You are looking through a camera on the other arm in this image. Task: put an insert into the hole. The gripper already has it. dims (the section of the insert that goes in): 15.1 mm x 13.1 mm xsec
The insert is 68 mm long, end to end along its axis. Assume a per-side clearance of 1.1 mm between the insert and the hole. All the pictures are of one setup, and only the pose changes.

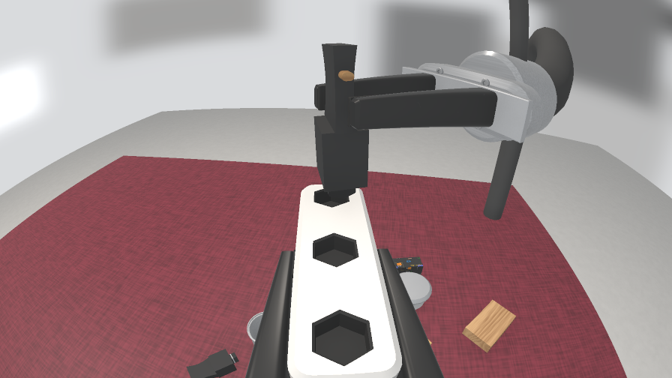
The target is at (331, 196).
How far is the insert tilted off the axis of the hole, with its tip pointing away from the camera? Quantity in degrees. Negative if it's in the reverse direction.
1
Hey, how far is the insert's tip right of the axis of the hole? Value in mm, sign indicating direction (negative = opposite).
4.5
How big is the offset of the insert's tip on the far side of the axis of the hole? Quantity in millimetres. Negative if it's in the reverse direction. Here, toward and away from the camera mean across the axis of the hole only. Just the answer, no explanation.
1.4
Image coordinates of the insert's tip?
(340, 190)
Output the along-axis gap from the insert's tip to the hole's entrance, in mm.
2.4 mm

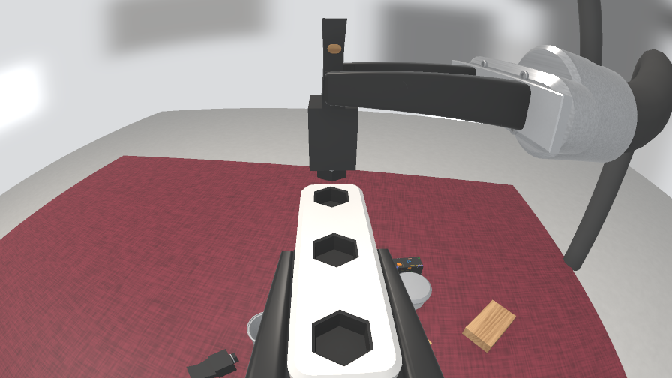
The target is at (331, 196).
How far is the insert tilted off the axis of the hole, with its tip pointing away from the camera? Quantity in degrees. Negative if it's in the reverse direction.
0
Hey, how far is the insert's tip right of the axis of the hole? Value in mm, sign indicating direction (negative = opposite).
0.0
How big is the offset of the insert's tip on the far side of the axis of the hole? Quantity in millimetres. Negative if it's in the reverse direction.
0.0
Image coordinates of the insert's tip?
(331, 174)
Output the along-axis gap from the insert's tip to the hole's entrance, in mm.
12.0 mm

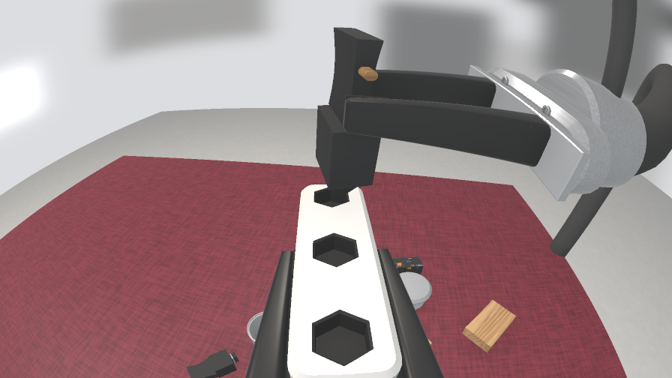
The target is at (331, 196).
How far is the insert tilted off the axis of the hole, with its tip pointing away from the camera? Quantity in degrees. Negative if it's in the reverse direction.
9
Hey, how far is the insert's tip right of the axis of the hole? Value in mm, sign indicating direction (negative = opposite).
4.5
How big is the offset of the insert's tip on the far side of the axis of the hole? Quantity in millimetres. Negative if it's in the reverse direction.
-2.2
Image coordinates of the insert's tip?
(341, 184)
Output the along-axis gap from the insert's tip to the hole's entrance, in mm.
7.9 mm

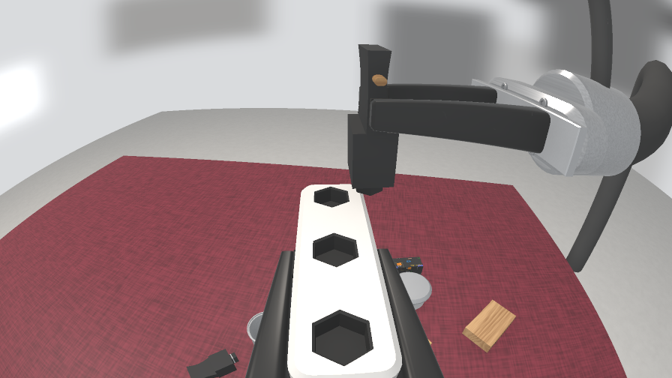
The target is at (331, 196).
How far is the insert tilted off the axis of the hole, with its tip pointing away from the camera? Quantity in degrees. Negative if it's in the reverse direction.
4
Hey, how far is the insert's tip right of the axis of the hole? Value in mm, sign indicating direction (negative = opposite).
18.0
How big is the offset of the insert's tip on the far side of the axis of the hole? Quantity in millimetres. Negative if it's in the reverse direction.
7.0
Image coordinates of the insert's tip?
(368, 187)
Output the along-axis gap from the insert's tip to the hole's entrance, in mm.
1.8 mm

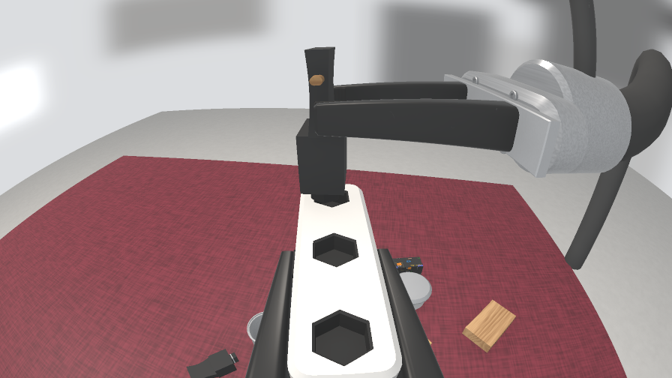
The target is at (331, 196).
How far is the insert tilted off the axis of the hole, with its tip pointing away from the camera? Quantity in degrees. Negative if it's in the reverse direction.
0
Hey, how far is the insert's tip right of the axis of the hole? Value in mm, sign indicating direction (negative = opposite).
-2.7
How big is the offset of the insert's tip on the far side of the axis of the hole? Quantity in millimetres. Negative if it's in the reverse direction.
-0.3
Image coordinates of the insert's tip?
(325, 195)
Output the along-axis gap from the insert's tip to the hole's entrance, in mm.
0.8 mm

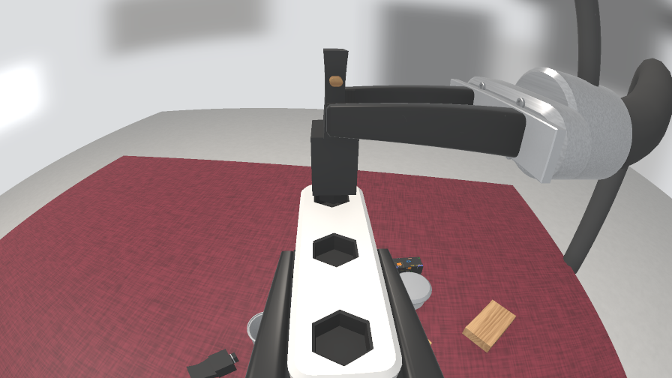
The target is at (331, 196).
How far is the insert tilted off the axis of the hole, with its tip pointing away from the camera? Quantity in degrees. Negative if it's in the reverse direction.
0
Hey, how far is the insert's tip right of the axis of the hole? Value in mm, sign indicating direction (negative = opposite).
0.8
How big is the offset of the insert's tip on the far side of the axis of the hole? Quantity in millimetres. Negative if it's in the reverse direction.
0.0
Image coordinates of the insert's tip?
(332, 196)
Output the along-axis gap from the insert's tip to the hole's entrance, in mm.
0.2 mm

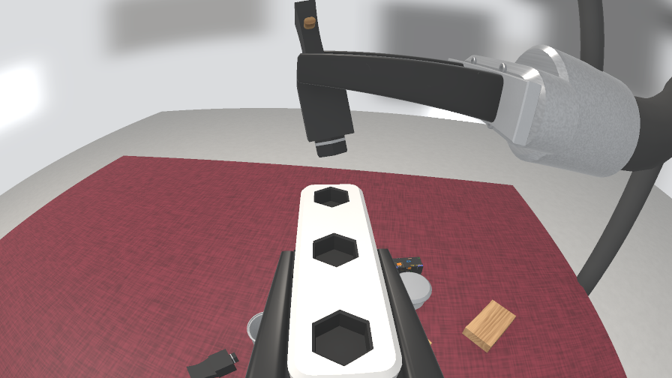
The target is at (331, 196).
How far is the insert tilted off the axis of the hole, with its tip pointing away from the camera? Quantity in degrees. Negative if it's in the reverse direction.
-16
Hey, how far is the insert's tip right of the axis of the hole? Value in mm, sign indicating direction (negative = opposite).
0.3
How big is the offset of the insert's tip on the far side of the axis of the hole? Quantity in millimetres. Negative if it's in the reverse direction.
2.2
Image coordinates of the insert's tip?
(332, 153)
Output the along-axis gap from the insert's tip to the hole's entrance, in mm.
21.3 mm

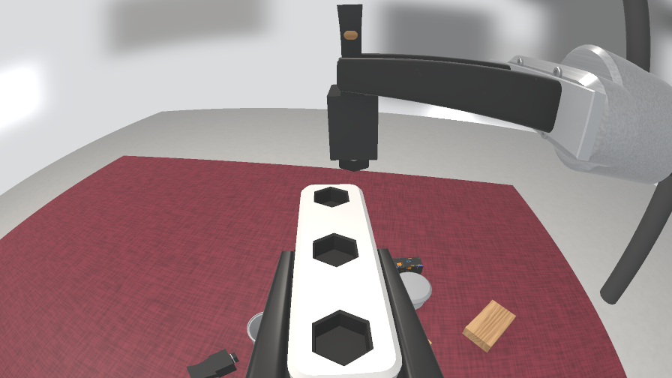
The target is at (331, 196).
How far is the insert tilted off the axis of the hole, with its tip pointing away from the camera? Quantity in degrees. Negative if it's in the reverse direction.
1
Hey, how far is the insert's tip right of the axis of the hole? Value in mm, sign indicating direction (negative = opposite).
10.2
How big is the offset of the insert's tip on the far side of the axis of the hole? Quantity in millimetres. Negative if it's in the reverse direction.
0.0
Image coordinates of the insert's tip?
(354, 164)
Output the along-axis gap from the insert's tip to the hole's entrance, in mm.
17.3 mm
